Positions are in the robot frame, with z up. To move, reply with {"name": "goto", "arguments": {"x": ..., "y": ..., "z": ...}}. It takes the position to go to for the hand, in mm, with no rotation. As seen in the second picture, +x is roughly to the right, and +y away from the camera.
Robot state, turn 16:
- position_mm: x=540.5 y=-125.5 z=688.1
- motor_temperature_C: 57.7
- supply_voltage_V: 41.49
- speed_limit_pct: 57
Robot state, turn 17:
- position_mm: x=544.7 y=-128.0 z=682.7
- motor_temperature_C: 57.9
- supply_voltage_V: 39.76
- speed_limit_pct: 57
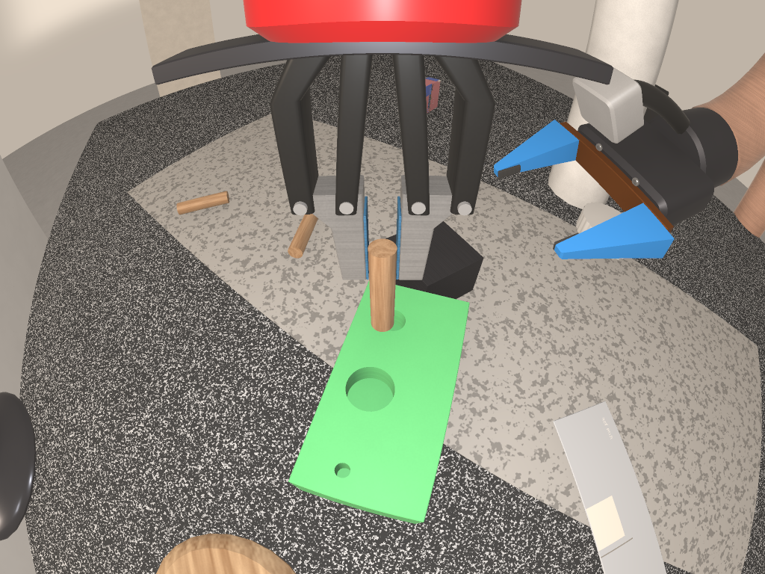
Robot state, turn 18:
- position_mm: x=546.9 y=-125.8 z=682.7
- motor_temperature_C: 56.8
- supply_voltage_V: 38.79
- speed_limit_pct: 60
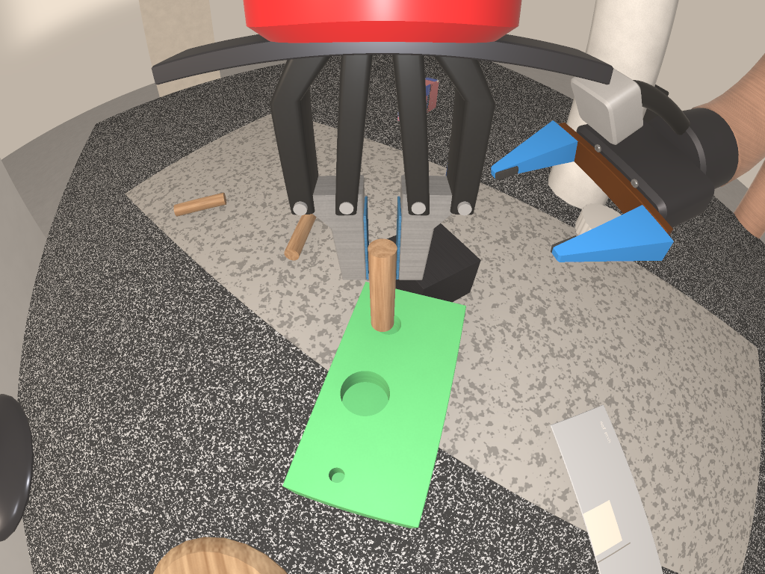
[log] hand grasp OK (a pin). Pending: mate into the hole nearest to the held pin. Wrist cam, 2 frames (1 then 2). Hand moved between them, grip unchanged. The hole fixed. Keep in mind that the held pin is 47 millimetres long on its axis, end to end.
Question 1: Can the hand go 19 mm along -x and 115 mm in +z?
{"name": "goto", "arguments": {"x": 527.9, "y": -125.8, "z": 797.7}}

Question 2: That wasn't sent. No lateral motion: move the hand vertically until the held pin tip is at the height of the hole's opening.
{"name": "goto", "arguments": {"x": 546.9, "y": -125.8, "z": 677.3}}
